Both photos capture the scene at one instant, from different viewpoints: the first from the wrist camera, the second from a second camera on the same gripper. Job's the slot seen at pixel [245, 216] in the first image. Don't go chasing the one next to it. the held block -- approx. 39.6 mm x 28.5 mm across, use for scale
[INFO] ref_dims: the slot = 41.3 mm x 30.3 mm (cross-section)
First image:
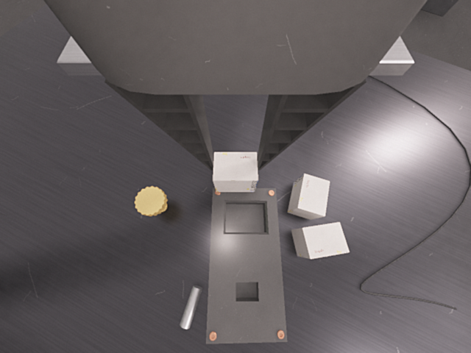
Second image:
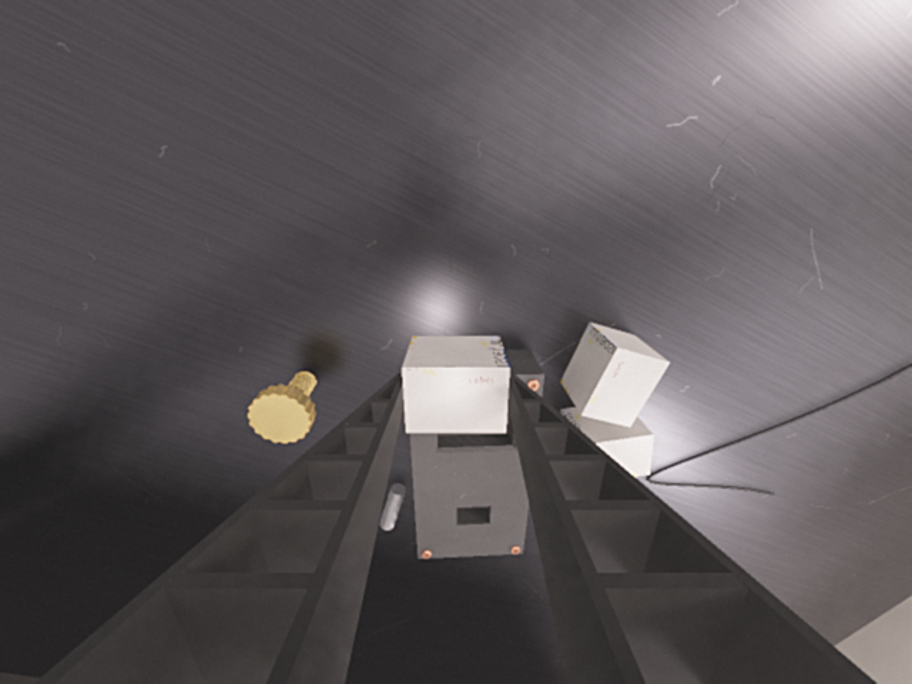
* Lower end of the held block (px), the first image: (235, 179)
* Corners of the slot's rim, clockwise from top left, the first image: (226, 202), (265, 202), (266, 232), (225, 232)
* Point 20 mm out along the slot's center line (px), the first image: (248, 214)
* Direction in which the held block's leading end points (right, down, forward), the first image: [0.00, 0.38, 0.92]
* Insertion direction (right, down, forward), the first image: [-0.05, 0.33, 0.94]
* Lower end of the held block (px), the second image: (456, 364)
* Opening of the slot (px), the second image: (476, 426)
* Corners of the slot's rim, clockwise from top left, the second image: (436, 403), (517, 401), (513, 447), (437, 450)
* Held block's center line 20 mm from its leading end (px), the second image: (456, 384)
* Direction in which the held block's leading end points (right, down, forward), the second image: [0.00, -0.36, 0.93]
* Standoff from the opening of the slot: 3 mm
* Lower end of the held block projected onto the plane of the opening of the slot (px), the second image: (455, 361)
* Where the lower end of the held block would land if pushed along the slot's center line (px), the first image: (235, 180)
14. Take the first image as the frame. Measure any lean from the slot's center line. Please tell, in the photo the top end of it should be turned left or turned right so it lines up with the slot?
right
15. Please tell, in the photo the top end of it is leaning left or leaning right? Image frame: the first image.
left
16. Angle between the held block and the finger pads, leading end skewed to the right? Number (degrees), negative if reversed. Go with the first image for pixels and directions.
0
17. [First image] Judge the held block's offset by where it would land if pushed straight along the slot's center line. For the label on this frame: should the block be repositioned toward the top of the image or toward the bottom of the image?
Bottom
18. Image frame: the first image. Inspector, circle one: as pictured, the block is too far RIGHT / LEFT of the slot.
Left
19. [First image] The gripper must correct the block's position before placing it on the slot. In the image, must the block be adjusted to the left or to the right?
To the right
